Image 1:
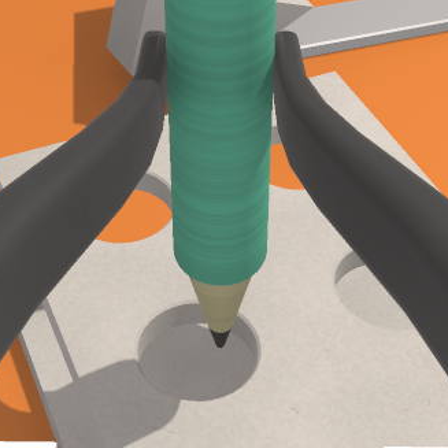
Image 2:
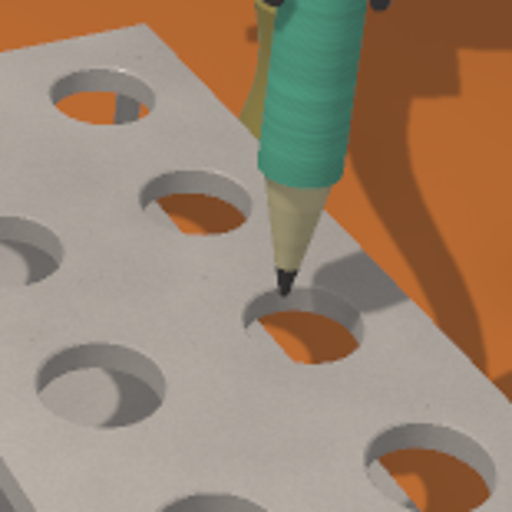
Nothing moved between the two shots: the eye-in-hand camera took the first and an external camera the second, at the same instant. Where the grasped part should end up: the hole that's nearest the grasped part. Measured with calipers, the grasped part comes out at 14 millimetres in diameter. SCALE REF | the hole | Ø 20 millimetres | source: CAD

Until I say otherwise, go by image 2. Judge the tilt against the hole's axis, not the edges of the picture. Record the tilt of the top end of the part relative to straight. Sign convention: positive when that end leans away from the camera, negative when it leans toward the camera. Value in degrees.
5°

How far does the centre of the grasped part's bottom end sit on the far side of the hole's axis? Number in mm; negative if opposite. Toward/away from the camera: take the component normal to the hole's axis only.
+1.4

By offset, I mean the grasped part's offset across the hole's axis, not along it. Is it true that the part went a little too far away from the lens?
Yes
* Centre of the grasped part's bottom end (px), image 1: (220, 344)
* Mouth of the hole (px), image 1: (197, 348)
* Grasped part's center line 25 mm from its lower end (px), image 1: (220, 242)
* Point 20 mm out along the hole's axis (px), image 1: (198, 260)
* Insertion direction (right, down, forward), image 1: [0.00, 0.86, 0.51]
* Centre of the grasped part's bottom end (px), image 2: (283, 295)
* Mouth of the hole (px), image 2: (304, 322)
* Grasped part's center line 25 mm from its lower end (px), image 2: (301, 160)
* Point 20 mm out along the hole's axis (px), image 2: (319, 222)
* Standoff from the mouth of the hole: 3.7 mm
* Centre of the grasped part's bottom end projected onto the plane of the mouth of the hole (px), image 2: (281, 313)
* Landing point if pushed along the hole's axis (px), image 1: (219, 359)
